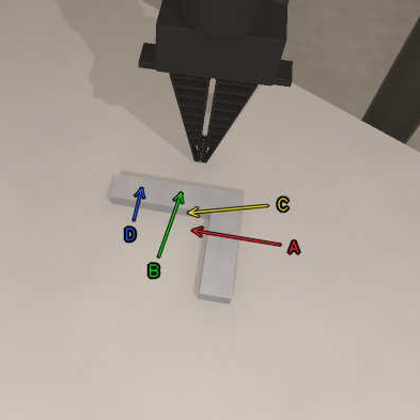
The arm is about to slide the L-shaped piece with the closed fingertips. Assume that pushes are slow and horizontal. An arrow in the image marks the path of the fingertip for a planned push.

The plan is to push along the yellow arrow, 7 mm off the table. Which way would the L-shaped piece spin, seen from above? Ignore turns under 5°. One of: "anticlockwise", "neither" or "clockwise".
anticlockwise
